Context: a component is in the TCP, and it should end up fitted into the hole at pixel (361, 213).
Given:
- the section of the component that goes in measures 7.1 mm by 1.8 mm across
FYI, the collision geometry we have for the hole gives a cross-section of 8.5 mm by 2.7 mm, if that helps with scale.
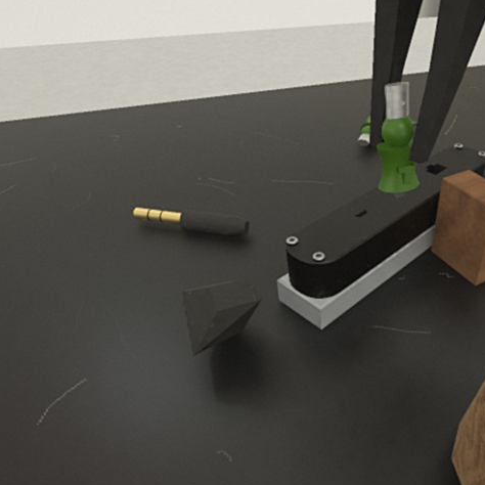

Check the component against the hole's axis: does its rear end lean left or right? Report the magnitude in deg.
left, 6 degrees
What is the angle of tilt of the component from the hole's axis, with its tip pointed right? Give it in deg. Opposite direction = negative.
6
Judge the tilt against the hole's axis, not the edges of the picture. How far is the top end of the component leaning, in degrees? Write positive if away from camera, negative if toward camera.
+6°
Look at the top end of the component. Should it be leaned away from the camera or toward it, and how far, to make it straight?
Toward the camera, 6 degrees
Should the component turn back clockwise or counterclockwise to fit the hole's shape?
counterclockwise
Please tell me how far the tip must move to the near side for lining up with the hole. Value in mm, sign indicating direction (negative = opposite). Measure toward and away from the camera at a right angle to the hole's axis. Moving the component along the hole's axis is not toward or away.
-12.7
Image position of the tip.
(398, 196)
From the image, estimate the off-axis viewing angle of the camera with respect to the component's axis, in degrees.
66 degrees
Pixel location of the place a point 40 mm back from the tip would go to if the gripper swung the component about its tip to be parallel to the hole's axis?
(408, 98)
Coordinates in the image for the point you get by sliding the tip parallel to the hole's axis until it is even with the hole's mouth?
(395, 230)
